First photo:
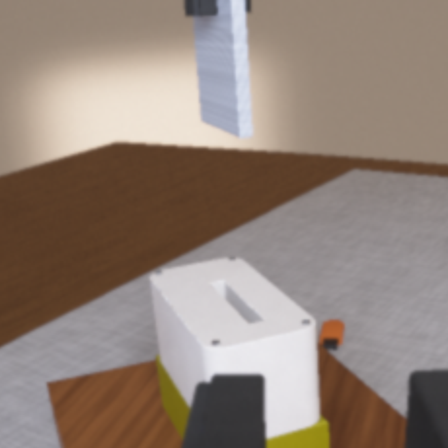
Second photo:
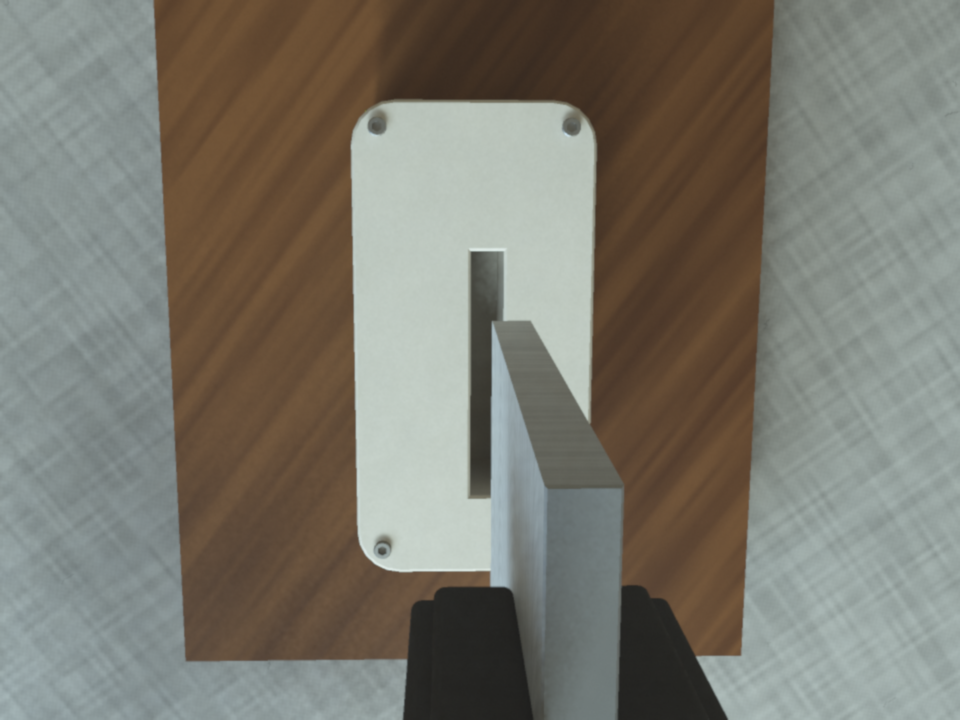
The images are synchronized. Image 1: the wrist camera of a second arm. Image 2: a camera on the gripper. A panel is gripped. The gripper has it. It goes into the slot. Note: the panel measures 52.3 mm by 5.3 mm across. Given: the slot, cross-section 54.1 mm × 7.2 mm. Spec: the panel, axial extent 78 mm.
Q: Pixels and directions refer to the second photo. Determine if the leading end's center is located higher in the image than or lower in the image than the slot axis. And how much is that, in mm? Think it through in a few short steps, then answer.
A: Leading end at x=509, y=502, slot at x=486, y=376
Gap along the axis ≈ 80.2 mm
Pushed straight in, it lands at x=487, y=387
Its miss has a component of 11.6 px toward the bottom of the picture
Scale that way ≈ 4.52 px/mm
Offset = 11.6 / 4.52 = 2.6 mm
So: lower, 2.6 mm
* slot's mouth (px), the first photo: x=235, y=300
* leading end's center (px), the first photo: x=224, y=128
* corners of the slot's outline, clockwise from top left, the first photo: x=210, y=283, x=223, y=280, x=265, y=319, x=249, y=323
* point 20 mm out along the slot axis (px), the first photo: x=232, y=259
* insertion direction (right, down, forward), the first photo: [0.05, 0.96, 0.28]
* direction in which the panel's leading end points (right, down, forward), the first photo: [0.05, 0.96, 0.28]
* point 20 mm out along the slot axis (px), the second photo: x=490, y=395
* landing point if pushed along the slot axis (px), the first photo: x=237, y=302

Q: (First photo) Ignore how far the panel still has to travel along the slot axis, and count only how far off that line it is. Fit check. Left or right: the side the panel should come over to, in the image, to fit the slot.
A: Left

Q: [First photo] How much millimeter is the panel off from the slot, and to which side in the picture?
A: 0.9 mm to the right

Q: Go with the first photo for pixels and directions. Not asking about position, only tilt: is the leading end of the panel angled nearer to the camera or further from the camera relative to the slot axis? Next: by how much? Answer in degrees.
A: 0°
